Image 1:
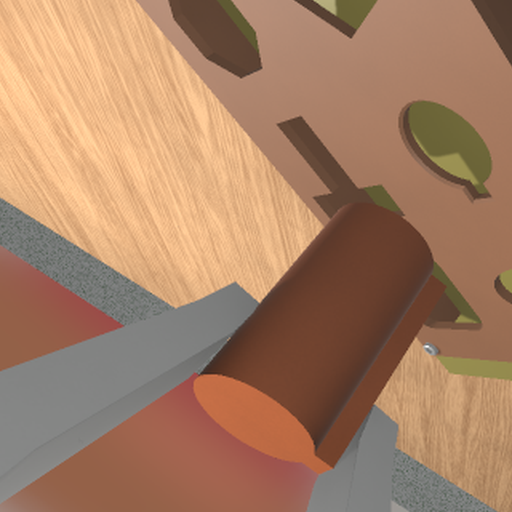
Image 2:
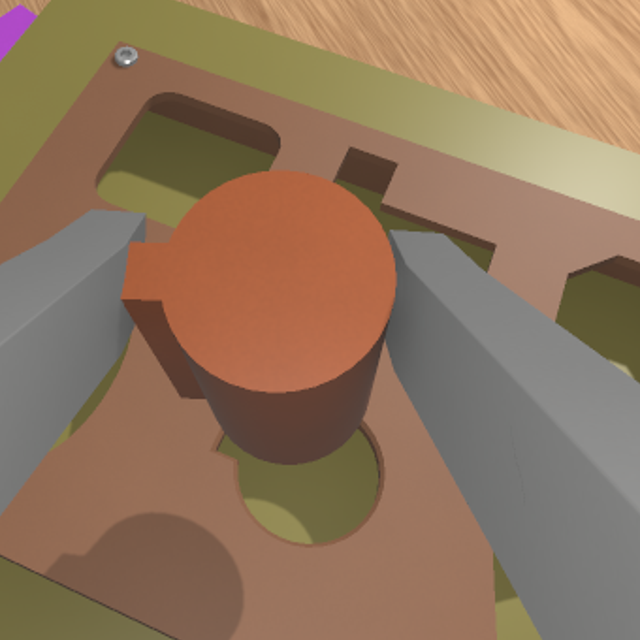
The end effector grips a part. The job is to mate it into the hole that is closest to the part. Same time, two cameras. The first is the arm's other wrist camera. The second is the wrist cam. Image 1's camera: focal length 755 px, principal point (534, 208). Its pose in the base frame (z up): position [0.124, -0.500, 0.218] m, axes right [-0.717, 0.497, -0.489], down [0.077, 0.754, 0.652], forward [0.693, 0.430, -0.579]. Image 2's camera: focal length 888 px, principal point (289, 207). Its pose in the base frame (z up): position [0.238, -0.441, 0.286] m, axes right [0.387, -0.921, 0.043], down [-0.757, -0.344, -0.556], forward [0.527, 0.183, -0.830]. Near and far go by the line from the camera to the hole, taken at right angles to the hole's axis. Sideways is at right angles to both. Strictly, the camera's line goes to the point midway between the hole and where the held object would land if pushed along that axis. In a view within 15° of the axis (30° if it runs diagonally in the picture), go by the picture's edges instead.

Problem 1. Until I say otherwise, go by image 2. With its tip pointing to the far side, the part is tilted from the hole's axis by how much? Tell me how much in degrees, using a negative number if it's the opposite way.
9.6
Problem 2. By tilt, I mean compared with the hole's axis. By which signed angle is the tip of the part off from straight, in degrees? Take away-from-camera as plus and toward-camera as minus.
+9.6°
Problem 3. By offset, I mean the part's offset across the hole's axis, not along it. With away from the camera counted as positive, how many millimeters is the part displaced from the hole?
5.0 mm
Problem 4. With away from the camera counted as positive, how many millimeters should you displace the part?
-5.0 mm
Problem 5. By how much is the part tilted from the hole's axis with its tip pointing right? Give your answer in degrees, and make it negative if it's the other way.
2.5
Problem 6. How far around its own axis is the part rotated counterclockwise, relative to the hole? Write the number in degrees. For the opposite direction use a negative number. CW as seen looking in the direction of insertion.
20.0
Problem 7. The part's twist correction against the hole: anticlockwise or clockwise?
The twist correction is clockwise.
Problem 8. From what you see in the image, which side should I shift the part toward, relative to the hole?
The right
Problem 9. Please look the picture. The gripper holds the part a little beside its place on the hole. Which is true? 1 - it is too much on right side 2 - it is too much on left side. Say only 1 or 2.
2
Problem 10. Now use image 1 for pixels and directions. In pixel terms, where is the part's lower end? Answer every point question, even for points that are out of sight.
(383, 246)
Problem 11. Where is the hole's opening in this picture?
(444, 147)
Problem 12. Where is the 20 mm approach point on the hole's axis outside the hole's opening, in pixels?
(406, 189)
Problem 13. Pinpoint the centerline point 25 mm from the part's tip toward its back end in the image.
(335, 309)
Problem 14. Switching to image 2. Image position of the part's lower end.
(289, 381)
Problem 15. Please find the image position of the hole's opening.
(309, 468)
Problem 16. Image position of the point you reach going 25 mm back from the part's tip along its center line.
(285, 346)
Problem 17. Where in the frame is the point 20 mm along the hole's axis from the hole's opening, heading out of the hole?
(315, 438)
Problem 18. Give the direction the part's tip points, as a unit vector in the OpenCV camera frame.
[0.03, 0.42, 0.91]
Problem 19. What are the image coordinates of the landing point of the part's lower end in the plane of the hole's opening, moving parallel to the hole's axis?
(283, 441)
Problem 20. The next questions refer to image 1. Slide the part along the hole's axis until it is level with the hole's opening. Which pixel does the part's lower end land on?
(452, 168)
